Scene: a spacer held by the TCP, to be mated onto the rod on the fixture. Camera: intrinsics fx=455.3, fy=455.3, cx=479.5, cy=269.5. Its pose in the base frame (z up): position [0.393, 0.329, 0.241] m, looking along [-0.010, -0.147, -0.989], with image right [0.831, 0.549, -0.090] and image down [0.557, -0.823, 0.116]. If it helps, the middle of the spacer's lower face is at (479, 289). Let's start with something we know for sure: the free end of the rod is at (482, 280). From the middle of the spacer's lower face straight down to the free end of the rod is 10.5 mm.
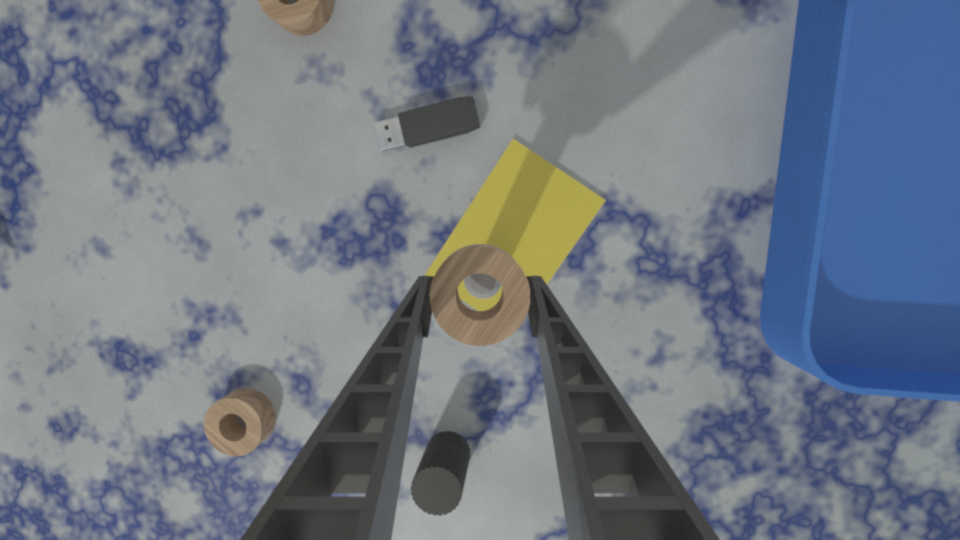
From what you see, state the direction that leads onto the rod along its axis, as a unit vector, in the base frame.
[0.00, 0.00, -1.00]

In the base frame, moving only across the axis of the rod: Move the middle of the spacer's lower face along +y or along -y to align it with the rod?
+y

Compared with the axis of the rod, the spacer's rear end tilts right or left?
right

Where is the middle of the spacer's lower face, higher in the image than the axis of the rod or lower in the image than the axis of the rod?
lower

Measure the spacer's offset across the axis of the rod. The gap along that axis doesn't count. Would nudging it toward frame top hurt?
No

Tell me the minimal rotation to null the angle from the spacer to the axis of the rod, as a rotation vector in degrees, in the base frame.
[3, -5, 0]
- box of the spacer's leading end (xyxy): [434, 243, 525, 334]
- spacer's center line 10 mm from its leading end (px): (479, 295)
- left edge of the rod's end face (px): (469, 280)
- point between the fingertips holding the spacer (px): (479, 285)
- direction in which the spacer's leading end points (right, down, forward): [0.00, -0.12, 0.99]
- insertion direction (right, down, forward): [0.09, -0.12, 0.99]
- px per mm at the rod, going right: 3.0
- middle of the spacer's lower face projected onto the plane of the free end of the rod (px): (482, 284)
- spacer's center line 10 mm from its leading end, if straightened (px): (476, 295)
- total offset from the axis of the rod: 0.13 cm
